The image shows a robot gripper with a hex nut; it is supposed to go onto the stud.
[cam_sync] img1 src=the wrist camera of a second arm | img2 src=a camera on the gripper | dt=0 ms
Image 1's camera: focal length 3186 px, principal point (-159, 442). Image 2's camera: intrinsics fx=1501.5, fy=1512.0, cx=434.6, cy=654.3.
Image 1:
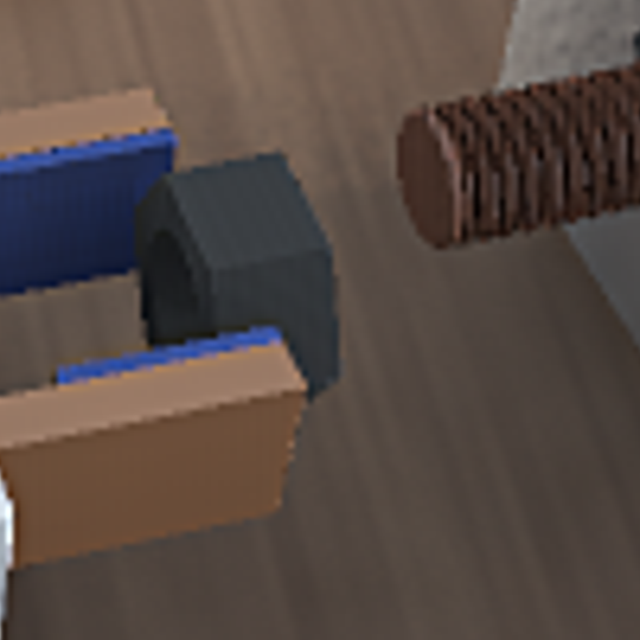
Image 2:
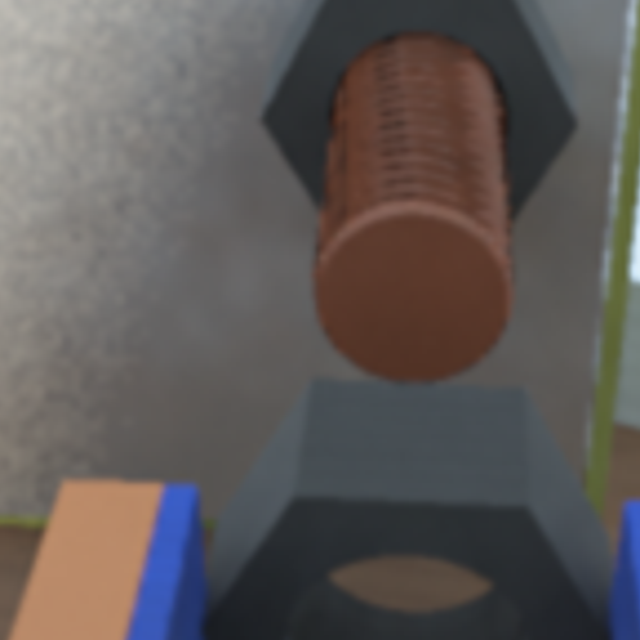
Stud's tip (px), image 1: (424, 180)
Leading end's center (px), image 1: (293, 280)
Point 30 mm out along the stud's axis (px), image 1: (162, 236)
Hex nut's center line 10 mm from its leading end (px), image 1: (207, 297)
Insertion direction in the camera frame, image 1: [0.96, -0.21, 0.19]
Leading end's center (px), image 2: (413, 527)
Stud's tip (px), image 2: (413, 301)
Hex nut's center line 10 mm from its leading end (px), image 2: (408, 616)
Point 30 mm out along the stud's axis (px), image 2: (404, 548)
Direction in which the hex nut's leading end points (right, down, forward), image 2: [0.03, -0.68, 0.73]
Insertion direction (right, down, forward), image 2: [0.01, -0.68, 0.73]
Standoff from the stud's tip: 14.0 mm
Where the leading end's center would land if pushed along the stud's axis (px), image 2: (416, 420)
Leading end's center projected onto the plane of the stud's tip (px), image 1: (411, 254)
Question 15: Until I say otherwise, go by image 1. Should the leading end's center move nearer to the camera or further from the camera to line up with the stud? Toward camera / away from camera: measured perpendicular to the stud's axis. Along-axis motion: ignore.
Nearer
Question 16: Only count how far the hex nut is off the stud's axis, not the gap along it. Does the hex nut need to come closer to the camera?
Yes.
